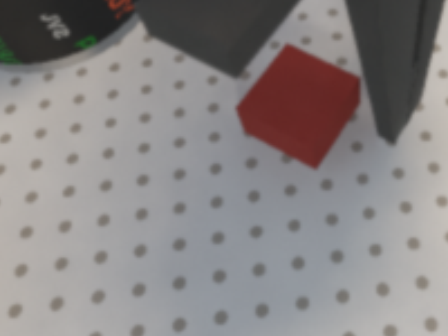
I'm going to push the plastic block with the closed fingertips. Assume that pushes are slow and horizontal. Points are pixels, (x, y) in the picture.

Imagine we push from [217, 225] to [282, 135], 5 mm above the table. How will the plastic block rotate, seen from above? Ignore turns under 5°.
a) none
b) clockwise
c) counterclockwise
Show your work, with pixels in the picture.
In the picture, it goes mostly up.
The center of mass is at [301, 105].
The push's line passes through the center of mass.
Pushing up, through the center of mass, slides it with almost no turn.
Answer: a
